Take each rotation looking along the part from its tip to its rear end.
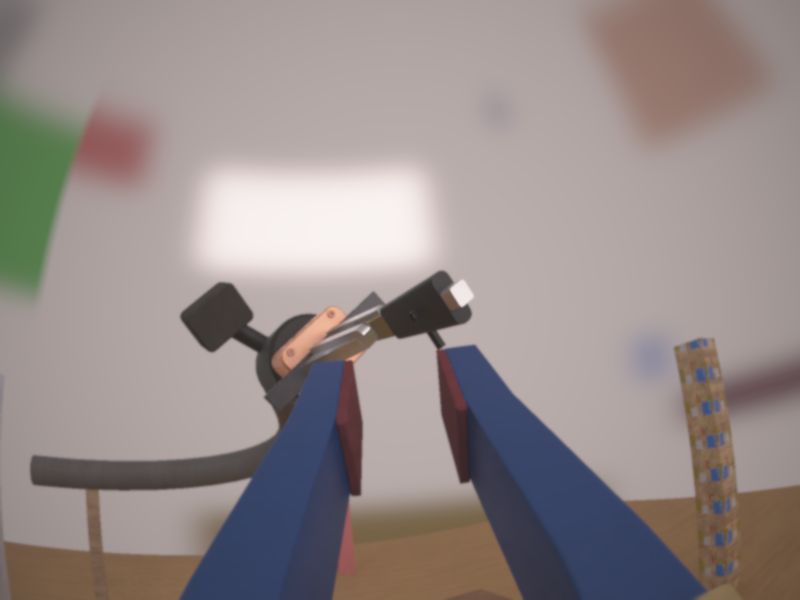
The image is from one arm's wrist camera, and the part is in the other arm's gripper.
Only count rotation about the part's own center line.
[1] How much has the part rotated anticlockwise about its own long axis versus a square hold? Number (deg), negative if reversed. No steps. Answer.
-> -8
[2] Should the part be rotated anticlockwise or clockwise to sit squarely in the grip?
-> anticlockwise
